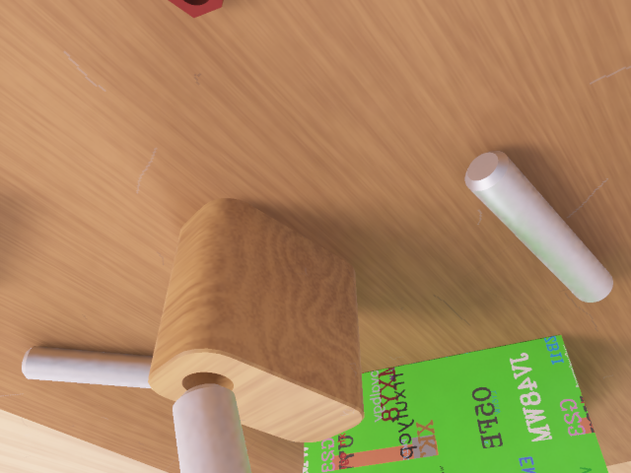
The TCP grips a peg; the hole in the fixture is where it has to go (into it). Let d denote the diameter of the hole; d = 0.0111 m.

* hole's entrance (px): (207, 384)
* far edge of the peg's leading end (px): (201, 406)
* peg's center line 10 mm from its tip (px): (212, 450)
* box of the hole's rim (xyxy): [181, 372, 233, 396]
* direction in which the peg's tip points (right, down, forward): [-0.28, -0.70, 0.65]
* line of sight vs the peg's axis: 61 degrees
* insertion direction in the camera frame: [0.00, -0.74, 0.67]
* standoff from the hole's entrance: 12.1 mm
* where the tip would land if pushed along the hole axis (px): (211, 335)
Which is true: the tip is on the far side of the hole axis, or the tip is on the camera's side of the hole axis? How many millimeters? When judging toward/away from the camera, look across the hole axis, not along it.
camera's side, 19.7 mm
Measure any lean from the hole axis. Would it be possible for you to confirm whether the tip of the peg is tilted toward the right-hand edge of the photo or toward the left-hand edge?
It is tilted toward the left-hand edge.
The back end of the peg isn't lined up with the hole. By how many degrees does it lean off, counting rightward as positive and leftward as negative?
+16°
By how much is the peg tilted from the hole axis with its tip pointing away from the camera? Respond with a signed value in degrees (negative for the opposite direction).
4
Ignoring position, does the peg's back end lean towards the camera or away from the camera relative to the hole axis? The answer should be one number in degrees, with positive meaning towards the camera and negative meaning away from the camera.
4
